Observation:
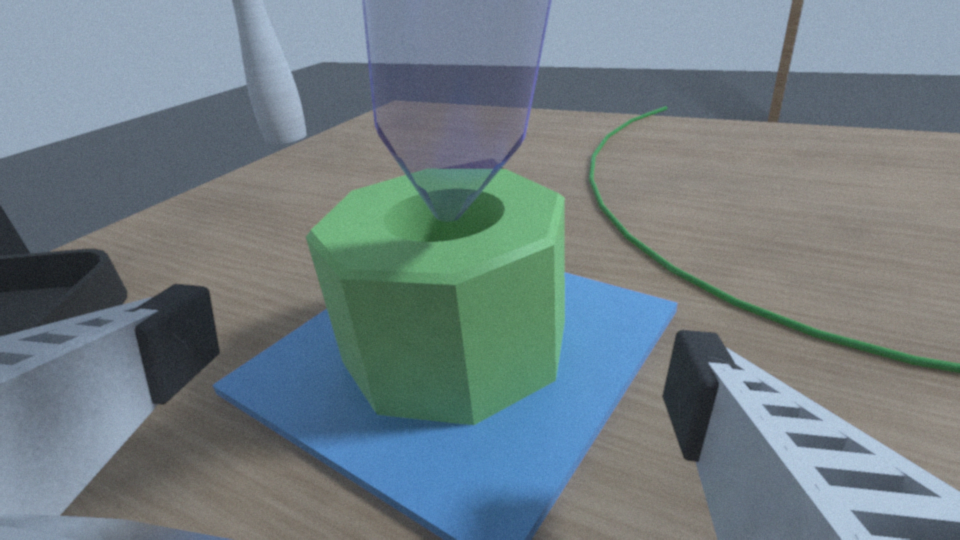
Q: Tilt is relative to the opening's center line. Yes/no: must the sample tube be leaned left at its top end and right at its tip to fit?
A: yes
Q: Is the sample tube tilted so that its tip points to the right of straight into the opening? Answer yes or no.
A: no
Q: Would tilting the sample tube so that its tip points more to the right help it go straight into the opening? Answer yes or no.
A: yes
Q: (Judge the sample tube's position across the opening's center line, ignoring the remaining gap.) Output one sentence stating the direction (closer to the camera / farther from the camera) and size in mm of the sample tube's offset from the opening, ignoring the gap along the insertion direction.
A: The sample tube is 15.1 mm closer to the camera.
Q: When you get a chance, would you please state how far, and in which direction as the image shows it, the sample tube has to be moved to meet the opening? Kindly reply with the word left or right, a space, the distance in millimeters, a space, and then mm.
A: left 0.9 mm
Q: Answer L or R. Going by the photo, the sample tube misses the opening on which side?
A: R
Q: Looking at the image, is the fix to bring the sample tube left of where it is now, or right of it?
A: The fix is to bring it left.
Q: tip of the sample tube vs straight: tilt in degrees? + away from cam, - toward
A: +25°
